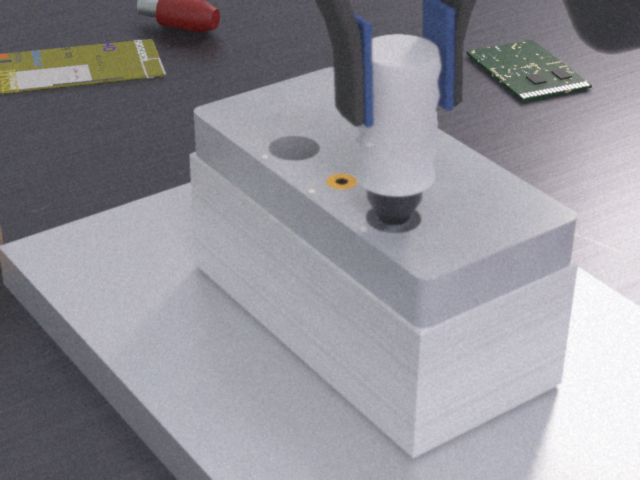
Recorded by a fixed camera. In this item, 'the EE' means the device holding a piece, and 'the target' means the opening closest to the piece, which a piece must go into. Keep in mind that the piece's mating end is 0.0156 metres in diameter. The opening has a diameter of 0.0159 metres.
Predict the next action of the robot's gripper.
It's lined up and straight, so slide it straight in.
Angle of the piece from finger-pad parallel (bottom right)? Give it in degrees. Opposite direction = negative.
-0.1
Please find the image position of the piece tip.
(393, 217)
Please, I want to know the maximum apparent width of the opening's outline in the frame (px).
56 px
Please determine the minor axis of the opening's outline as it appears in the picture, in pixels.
29 px
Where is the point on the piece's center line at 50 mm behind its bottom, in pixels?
(399, 55)
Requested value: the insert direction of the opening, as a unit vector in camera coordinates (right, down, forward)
[-0.01, 0.84, 0.54]
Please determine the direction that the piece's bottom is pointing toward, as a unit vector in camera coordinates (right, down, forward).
[0.00, 0.84, 0.54]
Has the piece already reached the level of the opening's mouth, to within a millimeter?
Yes
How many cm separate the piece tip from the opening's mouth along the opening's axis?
0.02 cm
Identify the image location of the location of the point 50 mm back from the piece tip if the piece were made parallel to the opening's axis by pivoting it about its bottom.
(401, 55)
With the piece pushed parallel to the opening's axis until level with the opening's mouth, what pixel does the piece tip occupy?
(393, 218)
